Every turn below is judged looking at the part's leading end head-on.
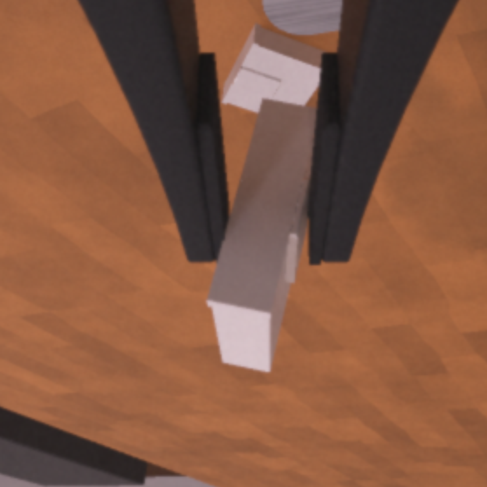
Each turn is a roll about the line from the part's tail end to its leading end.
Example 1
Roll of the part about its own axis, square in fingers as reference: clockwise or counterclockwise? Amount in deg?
13 degrees counterclockwise
